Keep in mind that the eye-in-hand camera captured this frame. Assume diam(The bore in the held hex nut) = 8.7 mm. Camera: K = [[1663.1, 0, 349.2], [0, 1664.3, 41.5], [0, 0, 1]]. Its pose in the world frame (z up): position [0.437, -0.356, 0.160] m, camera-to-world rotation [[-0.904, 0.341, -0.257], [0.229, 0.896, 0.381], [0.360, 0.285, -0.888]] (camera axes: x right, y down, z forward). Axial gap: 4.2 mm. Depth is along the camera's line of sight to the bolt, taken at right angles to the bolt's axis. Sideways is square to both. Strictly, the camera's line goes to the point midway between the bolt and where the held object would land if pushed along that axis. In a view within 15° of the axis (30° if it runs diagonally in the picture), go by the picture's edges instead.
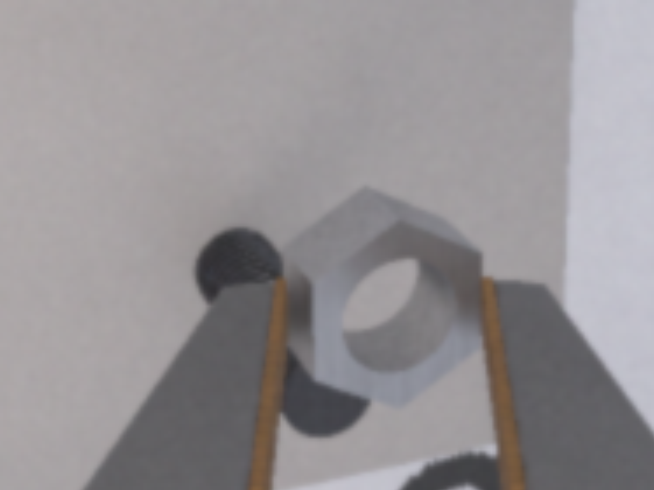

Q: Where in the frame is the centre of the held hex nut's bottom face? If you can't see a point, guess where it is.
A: [364, 276]
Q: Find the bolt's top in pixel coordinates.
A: [329, 395]
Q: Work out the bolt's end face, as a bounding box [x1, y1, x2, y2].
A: [283, 350, 375, 439]
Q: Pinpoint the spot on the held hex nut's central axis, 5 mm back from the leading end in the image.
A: [389, 305]
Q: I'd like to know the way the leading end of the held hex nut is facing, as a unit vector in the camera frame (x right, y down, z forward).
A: [-0.36, -0.29, 0.89]
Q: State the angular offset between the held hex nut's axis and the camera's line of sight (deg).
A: 33.2
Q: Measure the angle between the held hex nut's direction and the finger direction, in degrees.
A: 21.9
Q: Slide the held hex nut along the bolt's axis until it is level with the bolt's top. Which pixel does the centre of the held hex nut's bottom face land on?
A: [343, 253]
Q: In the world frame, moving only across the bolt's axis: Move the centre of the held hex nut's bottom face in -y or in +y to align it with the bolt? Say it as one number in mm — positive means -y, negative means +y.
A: -11.3
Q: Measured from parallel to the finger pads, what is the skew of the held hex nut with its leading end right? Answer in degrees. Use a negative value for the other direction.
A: -21.9
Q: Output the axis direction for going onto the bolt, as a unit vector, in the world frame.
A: [0.00, 0.00, -1.00]
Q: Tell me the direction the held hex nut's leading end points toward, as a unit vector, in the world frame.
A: [0.00, 0.00, -1.00]
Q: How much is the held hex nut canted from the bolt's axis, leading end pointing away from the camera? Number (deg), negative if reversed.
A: 0.0
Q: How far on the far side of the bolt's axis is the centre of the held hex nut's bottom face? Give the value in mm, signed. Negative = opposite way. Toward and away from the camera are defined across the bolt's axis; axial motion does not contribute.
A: -9.2
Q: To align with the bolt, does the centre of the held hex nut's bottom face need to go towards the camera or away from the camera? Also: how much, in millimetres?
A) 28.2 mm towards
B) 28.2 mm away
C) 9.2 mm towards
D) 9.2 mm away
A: D
